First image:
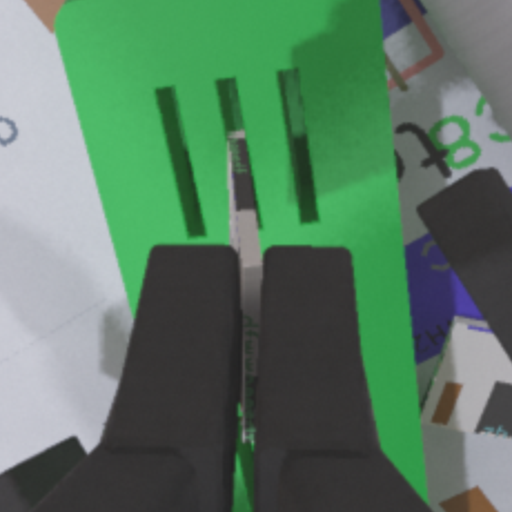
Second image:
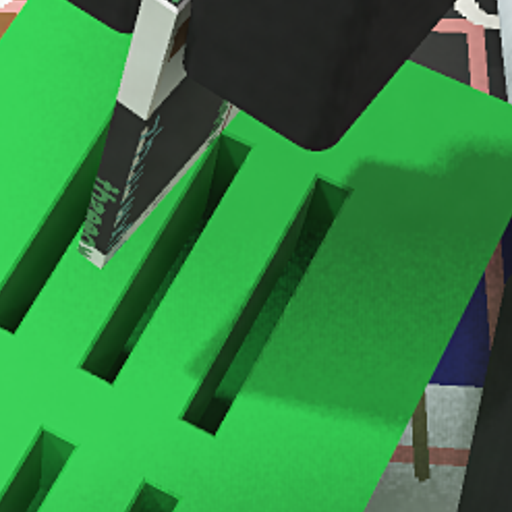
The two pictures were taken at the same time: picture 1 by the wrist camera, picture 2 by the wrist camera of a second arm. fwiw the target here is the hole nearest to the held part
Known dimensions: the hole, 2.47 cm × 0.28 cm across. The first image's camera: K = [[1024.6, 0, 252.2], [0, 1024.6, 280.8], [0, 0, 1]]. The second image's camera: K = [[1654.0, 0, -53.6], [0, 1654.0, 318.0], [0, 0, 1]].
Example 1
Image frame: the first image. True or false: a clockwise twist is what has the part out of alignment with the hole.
True
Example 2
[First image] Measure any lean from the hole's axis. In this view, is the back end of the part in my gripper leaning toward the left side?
No
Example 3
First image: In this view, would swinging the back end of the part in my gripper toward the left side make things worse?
No
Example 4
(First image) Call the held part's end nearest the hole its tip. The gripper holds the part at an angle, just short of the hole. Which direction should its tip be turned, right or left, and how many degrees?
Right, 6 degrees
